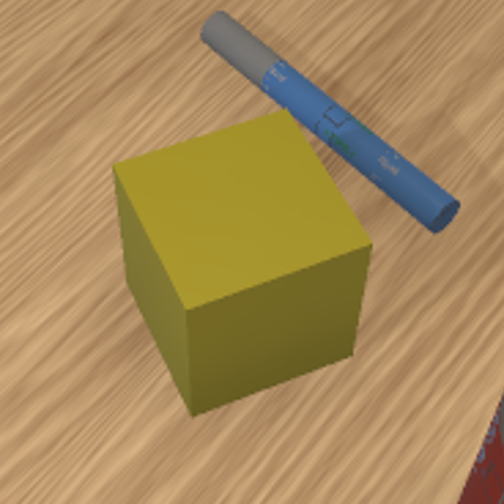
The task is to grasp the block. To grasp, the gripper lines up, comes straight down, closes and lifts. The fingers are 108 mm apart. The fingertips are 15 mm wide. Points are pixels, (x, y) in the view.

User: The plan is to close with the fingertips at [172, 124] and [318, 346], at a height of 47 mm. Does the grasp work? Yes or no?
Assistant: Yes
